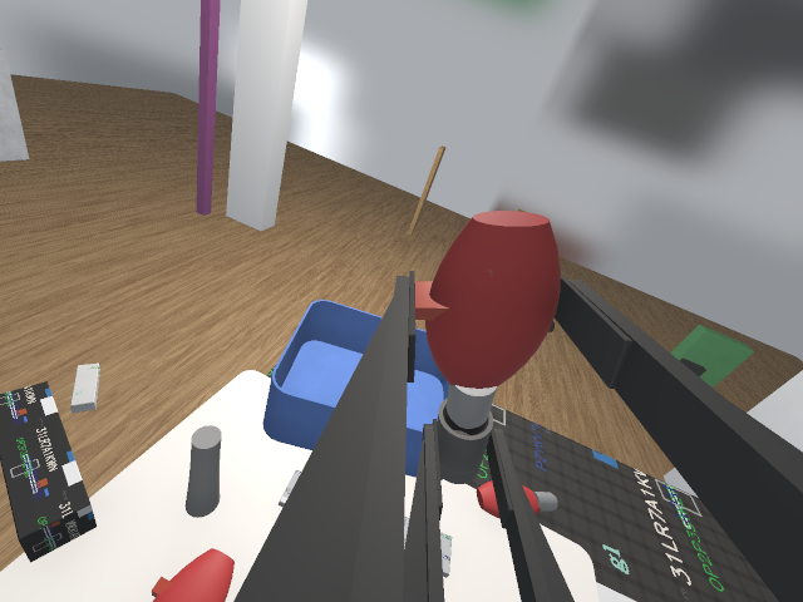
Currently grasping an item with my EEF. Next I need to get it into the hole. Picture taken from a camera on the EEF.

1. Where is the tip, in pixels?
(466, 414)

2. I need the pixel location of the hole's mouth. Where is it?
(465, 415)

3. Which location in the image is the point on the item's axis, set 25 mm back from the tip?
(473, 380)

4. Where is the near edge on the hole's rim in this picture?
(461, 432)

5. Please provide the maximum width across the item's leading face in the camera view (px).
32

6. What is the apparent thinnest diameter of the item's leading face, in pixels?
27

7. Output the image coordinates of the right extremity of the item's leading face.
(481, 419)

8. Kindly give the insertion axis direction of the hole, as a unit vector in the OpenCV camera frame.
[-0.04, 0.83, 0.55]

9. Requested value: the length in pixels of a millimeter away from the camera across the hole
1.7

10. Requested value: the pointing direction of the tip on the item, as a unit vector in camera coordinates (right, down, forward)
[-0.01, 0.77, 0.64]

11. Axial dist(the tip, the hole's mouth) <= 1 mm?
Yes

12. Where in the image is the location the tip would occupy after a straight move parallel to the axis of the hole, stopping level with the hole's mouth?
(465, 415)

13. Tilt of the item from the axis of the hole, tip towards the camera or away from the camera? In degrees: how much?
6.2° away

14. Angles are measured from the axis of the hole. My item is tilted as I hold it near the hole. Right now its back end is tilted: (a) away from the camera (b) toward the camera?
b
